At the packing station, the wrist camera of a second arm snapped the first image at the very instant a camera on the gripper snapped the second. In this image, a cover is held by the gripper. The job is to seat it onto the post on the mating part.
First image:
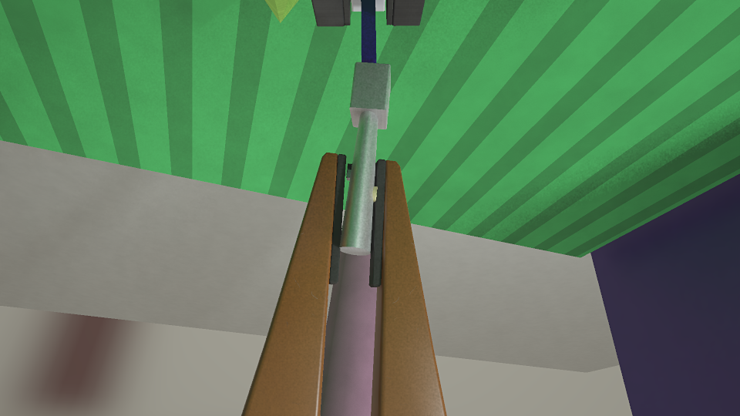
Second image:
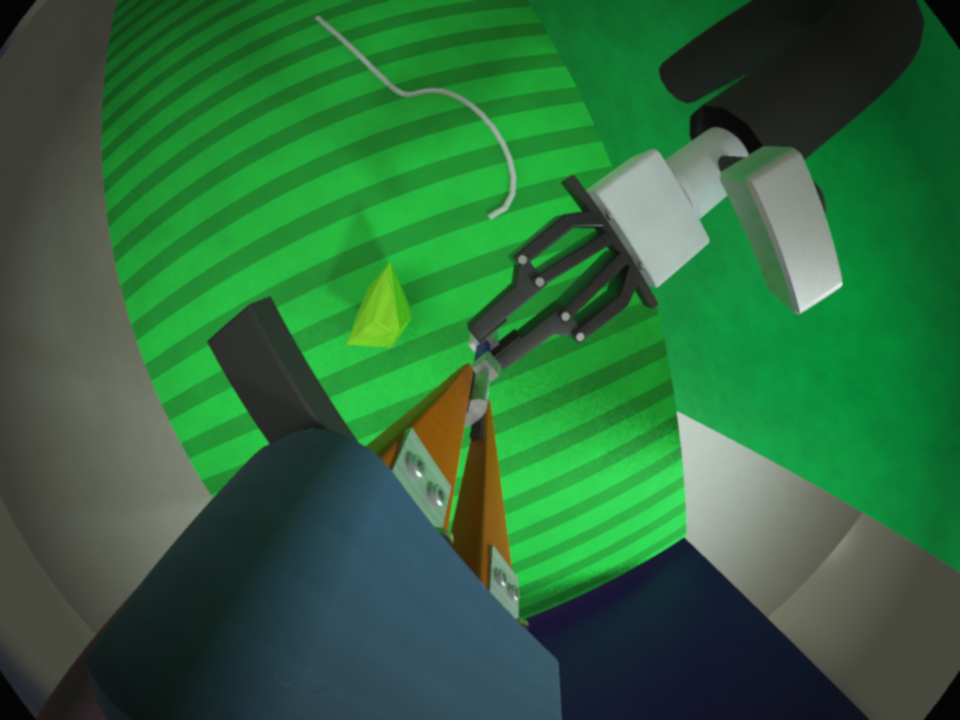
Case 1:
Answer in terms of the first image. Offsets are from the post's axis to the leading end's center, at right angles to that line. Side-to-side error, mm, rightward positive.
1.4 mm
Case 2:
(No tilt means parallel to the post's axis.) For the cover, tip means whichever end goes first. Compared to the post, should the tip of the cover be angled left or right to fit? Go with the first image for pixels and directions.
Left.
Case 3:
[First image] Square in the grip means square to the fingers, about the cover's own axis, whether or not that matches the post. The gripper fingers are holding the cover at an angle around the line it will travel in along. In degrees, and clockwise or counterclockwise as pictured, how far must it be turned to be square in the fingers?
15 degrees, clockwise
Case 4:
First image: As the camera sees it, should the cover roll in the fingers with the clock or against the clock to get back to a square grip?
with the clock
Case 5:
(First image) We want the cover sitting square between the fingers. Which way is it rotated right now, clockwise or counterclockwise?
Right now it's rotated counterclockwise, by 15°.
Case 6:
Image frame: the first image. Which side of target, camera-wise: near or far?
Near.
